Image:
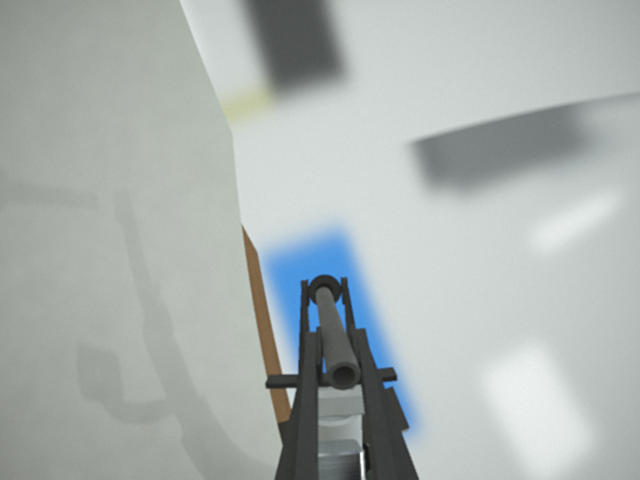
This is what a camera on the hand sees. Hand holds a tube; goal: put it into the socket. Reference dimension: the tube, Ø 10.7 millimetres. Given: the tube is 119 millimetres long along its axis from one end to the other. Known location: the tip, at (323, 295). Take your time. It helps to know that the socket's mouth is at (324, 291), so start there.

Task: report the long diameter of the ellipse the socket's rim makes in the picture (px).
17 px

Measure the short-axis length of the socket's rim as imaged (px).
17 px

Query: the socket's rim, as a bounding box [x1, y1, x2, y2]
[315, 282, 333, 299]

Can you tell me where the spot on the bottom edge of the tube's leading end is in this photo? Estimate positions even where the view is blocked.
(323, 302)

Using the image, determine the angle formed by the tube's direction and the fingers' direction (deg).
21°

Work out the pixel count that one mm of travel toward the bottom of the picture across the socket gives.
1.3

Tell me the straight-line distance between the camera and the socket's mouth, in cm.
23.6 cm

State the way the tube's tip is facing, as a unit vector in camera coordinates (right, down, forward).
[-0.04, -0.04, 1.00]

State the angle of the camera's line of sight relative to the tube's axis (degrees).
13°

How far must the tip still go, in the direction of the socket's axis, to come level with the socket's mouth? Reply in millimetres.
Can't tell exactly from nearly end-on: about 19 to 44 mm. A look from the side would settle it.

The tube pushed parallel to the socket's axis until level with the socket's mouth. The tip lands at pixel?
(324, 293)

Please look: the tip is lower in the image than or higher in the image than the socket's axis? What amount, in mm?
lower, 2 mm

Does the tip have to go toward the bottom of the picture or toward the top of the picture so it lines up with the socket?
up

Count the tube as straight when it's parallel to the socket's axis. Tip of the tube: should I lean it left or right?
Right.

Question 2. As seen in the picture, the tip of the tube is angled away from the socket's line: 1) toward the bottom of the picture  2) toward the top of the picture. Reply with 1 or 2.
2
